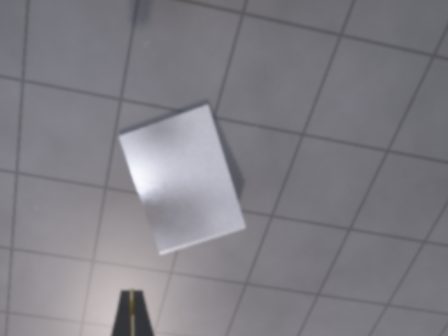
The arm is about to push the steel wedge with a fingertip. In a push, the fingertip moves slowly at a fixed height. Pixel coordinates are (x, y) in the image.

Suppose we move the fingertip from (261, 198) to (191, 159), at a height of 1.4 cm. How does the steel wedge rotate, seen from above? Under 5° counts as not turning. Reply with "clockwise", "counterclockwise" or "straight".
counterclockwise
